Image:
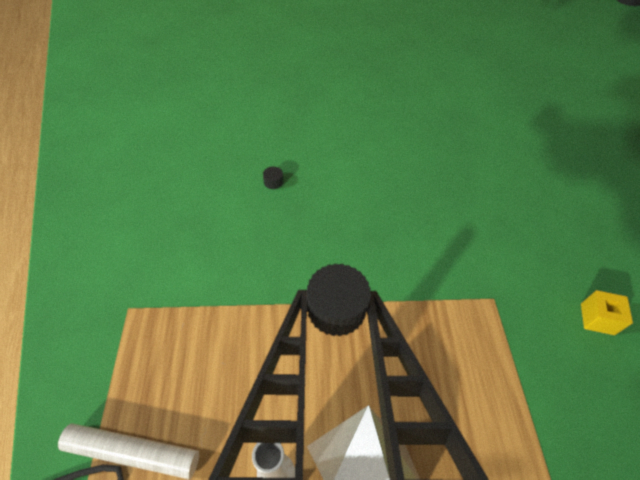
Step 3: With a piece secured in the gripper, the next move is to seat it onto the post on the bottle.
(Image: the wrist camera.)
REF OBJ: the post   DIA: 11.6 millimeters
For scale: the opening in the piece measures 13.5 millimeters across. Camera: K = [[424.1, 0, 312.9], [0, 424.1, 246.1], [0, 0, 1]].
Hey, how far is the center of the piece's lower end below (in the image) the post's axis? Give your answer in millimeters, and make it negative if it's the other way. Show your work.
Lower end at [336, 308], post at [268, 454]
Gap along the axis ≈ 52.5 mm
Pushed straight on, it lands at [329, 367]
Its miss has a component of 87.8 px up in the image
Scale that way ≈ 2.71 px/mm
Offset = 87.8 / 2.71 = 32.4 mm
Answer: -32.4

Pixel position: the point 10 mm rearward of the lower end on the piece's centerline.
[338, 292]

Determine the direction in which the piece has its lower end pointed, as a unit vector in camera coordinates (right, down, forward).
[-0.01, 0.57, 0.82]

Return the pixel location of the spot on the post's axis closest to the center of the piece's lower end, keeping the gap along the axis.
[253, 420]

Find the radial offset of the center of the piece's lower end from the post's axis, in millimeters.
39.6
